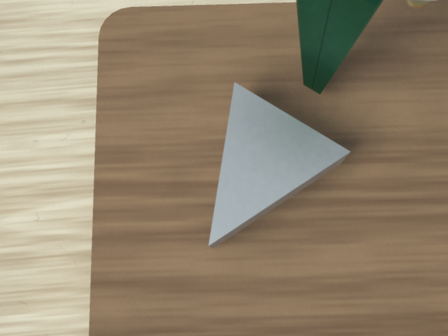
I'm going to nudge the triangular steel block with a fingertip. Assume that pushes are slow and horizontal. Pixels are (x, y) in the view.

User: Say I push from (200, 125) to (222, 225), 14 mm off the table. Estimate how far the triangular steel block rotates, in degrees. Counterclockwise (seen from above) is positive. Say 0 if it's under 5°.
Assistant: 15
